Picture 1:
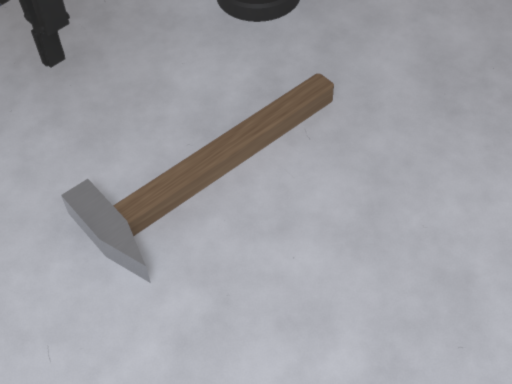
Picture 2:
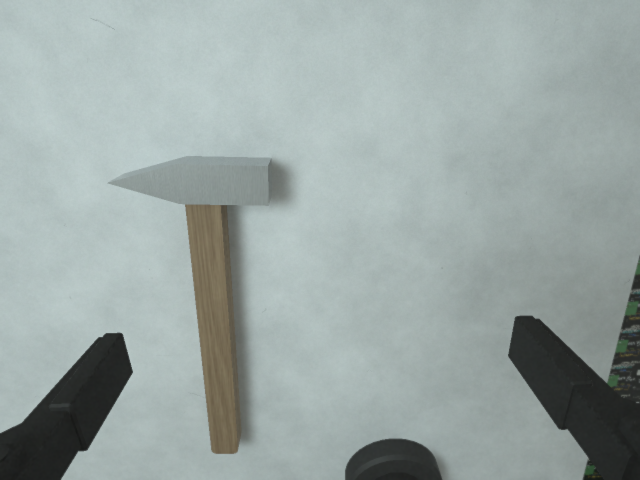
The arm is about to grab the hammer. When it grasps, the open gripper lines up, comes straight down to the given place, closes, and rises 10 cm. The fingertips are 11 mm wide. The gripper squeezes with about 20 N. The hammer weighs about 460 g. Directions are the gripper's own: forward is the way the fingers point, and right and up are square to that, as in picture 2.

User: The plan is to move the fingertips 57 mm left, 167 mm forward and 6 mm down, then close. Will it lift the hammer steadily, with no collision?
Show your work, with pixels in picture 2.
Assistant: Open fingertips: (148, 202) and (310, 196)
Their height above the table: 10 mm
Way in: clear.
The fingers overlap it by 16 mm from their tips.
Width at the pads: 61 mm
Once gripped, the pads press on it about 5° from head-on.
Weight: about 460 g
Center of mass: (210, 204), 10 mm horizontally from the middle of where it's gripped
The pads can hold that.
Answer: Yes

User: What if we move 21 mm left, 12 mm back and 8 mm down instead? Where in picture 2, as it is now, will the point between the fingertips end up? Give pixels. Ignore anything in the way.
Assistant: (243, 401)

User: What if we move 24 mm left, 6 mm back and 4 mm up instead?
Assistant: (230, 350)

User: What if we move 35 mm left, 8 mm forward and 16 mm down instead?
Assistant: (212, 374)

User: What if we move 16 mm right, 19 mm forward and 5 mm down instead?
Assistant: (366, 318)
